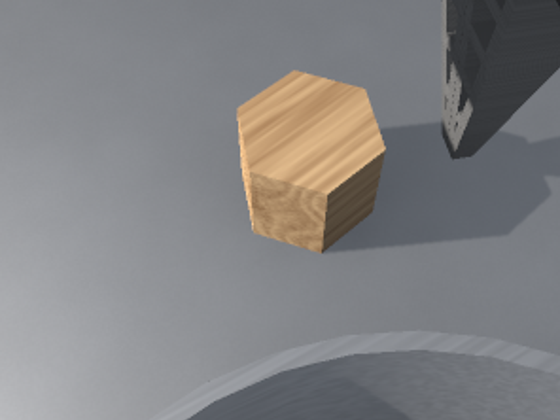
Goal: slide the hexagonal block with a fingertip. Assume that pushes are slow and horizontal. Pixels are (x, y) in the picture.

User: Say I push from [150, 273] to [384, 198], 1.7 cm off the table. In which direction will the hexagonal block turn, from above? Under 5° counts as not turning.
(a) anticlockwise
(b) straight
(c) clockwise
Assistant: a
